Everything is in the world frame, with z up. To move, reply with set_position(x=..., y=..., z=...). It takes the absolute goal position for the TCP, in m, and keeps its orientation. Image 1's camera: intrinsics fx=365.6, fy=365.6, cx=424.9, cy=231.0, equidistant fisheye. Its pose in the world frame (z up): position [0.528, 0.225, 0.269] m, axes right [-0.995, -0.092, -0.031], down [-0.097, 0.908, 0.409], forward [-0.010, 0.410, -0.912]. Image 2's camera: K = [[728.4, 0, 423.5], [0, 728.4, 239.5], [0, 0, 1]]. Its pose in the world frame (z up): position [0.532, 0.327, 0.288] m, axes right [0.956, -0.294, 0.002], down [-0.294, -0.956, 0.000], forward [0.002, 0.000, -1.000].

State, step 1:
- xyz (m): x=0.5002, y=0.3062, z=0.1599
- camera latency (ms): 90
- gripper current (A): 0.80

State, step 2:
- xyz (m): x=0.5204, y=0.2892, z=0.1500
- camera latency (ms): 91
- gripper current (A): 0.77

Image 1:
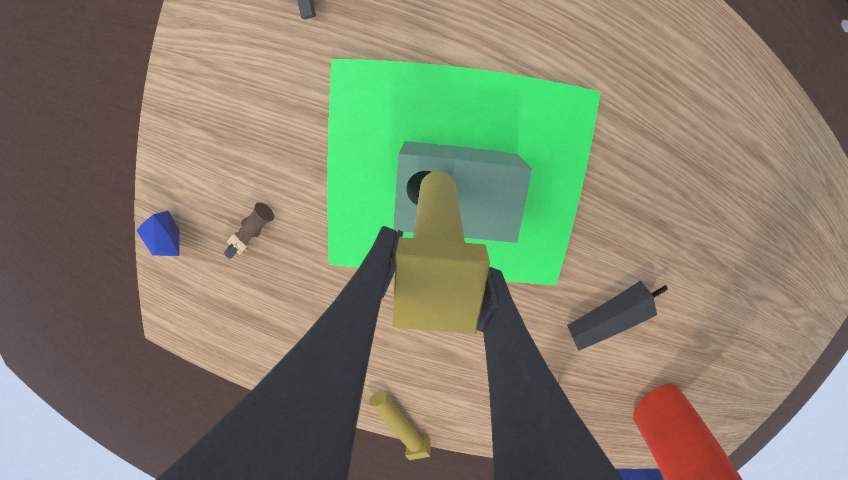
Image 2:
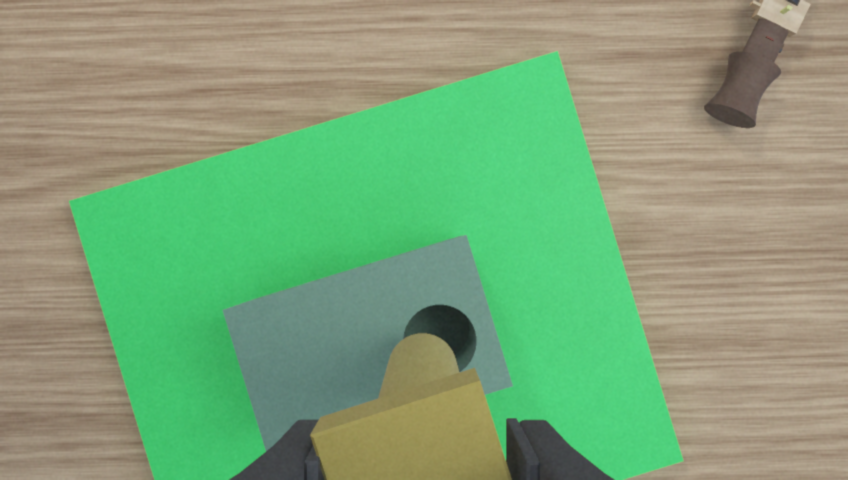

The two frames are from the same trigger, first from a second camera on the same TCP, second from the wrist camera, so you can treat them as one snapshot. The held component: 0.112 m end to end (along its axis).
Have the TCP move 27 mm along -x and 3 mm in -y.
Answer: set_position(x=0.4934, y=0.2862, z=0.1500)

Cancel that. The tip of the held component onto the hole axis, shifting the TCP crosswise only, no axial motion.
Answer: set_position(x=0.5278, y=0.2939, z=0.1500)

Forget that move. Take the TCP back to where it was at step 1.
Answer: set_position(x=0.5002, y=0.3062, z=0.1599)
